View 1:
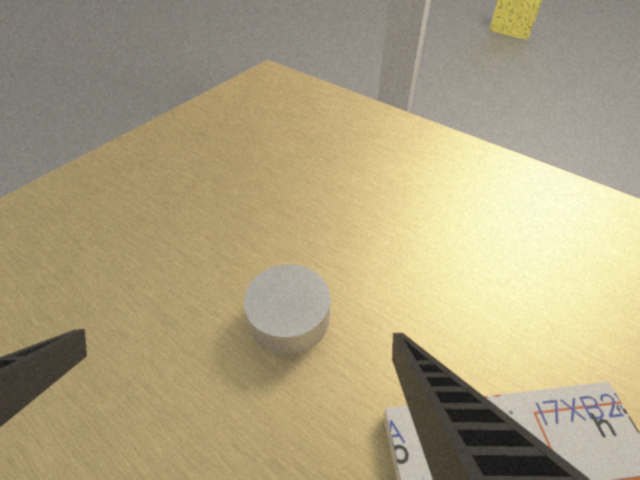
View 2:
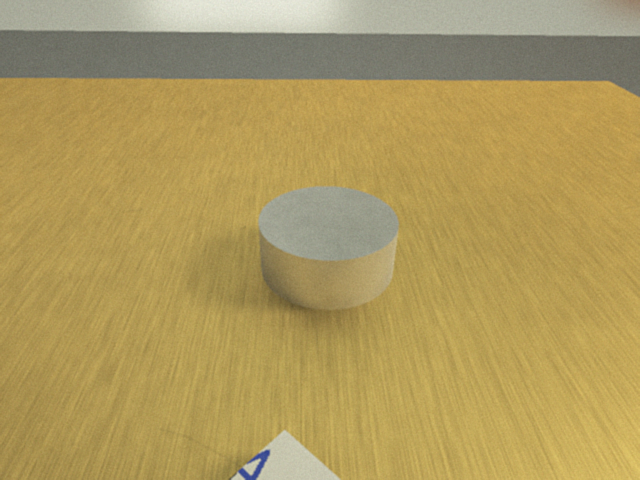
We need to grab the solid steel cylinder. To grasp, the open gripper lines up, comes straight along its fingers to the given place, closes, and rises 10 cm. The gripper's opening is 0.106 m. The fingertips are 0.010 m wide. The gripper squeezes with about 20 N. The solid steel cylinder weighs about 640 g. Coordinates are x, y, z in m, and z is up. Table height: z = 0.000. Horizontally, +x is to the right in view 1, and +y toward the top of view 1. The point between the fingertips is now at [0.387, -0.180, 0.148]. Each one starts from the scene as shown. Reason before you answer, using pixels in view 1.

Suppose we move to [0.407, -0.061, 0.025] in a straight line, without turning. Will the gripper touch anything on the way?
Path of the gripper's tip: [238, 344] to [308, 279]
Height above the table: 0.148 m to 0.025 m
Nothing is in the way.
Answer: No

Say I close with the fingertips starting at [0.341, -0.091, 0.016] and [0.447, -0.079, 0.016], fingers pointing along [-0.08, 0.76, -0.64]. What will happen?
Open fingertips: [218, 319] and [361, 305]
Their height above the table: 0.016 m
Way in: clear.
The fingers overlap it by 0.021 m from their tips.
Width at the pads: 0.062 m
Once gripped, the pads press on it about 5° from head-on.
Weight: about 640 g
Center of mass: [288, 308]
The pads can hold that.
Answer: It's held firmly, and lifts cleanly.

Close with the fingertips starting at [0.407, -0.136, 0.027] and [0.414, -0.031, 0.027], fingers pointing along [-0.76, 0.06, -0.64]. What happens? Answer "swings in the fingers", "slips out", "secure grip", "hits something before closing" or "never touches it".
Open fingertips: [306, 373] and [318, 247]
Their height above the table: 0.027 m
Way in: clear.
The fingers overlap it by 0.005 m from their tips.
They meet a corner or a slope.
That's too steep for friction to hold.
Answer: slips out

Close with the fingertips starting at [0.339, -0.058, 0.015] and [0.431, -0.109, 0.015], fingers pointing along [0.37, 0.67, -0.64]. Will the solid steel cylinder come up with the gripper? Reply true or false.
Open fingertips: [222, 283] and [342, 342]
Their height above the table: 0.015 m
Way in: clear.
The fingers overlap it by 0.023 m from their tips.
Width at the pads: 0.062 m
Once gripped, the pads press on it about 10° from head-on.
Weight: about 640 g
Center of mass: [288, 308]
The pads can hold that.
Answer: true

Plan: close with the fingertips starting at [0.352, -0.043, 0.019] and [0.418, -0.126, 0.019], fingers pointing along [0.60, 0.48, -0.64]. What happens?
Open fingertips: [241, 265] and [324, 363]
Their height above the table: 0.019 m
Way in: clear.
The fingers overlap it by 0.017 m from their tips.
Width at the pads: 0.061 m
Once gripped, the pads press on it about 10° from head-on.
Weight: about 640 g
Center of mass: [288, 308]
The pads can hold that.
Answer: It's held firmly, and lifts cleanly.
